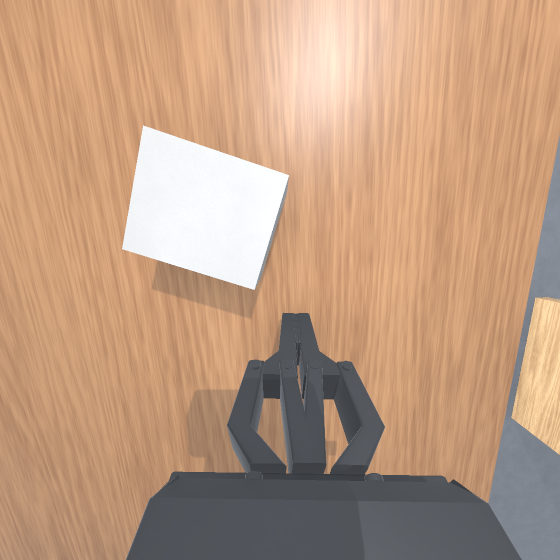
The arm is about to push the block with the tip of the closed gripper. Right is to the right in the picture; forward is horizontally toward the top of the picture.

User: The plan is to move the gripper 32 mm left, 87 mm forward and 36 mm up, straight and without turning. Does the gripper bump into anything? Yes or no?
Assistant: Yes
